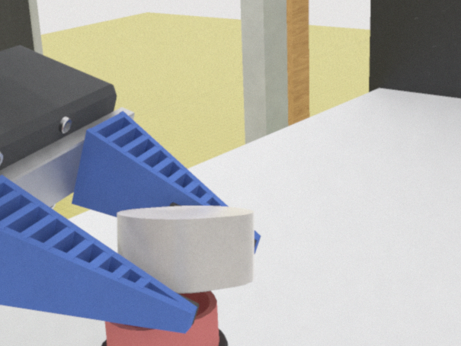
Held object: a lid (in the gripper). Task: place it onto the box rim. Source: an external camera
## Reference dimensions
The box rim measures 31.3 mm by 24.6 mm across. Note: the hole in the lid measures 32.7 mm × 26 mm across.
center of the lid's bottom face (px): (186, 280)
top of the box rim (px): (160, 304)
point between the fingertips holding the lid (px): (226, 280)
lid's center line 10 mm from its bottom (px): (186, 244)
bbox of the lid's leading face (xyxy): [117, 269, 254, 293]
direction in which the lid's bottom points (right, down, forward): [0.00, 1.00, 0.06]
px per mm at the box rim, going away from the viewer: 1.7
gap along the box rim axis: 7.0 mm
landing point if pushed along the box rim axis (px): (187, 303)
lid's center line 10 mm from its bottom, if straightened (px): (184, 247)

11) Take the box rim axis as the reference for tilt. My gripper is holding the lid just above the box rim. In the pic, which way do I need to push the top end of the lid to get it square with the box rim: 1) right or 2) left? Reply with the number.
2

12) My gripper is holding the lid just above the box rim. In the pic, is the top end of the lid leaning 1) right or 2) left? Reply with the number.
1

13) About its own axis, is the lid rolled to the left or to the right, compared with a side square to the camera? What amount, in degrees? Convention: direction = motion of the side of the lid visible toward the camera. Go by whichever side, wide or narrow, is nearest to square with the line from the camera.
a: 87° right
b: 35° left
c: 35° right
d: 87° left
c

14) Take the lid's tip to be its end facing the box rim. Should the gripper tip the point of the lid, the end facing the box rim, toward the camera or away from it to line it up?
Away from it

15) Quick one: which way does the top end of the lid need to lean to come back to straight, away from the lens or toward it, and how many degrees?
Toward the lens, 16°

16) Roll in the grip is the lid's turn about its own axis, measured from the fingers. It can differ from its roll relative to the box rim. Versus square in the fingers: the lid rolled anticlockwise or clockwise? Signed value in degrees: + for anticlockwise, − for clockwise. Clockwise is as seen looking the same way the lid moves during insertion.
-29

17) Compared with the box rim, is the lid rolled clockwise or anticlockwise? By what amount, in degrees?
16° anticlockwise
